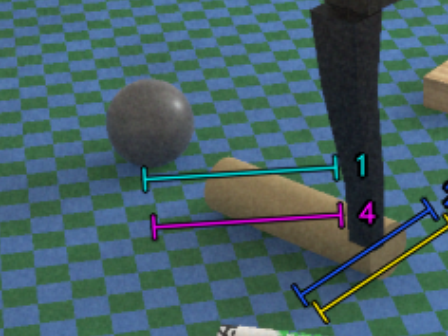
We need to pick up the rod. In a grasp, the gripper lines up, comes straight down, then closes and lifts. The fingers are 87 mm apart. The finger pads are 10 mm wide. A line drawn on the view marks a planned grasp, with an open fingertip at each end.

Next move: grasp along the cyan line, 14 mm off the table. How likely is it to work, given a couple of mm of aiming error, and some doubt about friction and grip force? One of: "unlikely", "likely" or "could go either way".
unlikely
